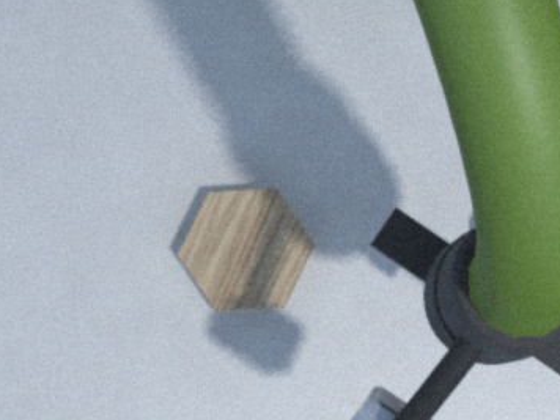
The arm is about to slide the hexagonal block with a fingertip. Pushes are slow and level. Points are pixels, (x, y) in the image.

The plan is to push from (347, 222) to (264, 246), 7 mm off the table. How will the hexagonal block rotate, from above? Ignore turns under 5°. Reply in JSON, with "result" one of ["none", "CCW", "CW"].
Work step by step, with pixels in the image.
In the image, it goes mostly left.
The center of mass is at (246, 250).
The push's line passes through the center of mass.
Pushing left, through the center of mass, slides it with almost no turn.
Answer: {"result": "none"}
